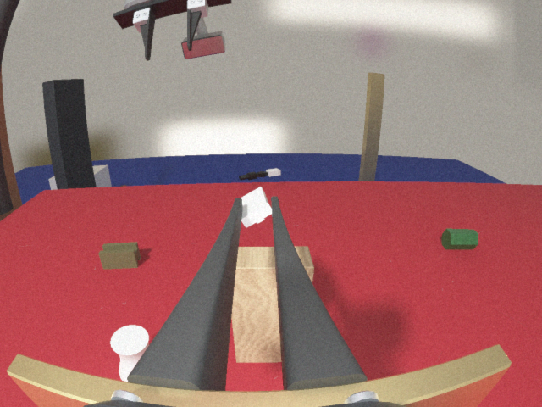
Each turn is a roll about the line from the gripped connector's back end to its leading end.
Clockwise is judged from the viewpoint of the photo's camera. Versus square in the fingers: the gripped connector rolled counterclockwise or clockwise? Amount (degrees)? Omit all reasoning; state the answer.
26° counterclockwise
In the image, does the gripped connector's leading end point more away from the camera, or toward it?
Away
